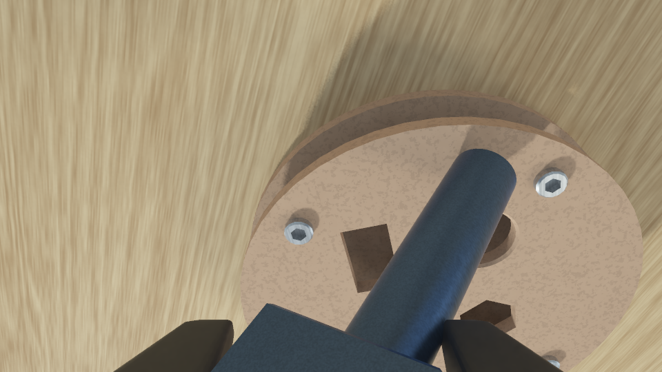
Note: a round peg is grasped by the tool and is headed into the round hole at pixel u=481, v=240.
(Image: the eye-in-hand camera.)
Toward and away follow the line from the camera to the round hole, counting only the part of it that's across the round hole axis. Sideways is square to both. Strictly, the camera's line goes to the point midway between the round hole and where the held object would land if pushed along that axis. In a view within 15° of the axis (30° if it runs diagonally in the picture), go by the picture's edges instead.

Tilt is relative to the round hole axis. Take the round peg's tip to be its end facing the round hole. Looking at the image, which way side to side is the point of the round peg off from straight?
Right

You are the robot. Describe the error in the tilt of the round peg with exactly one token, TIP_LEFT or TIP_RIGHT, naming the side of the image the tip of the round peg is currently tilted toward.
TIP_RIGHT

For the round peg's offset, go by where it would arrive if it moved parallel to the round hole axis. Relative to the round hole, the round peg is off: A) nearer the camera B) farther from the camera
A
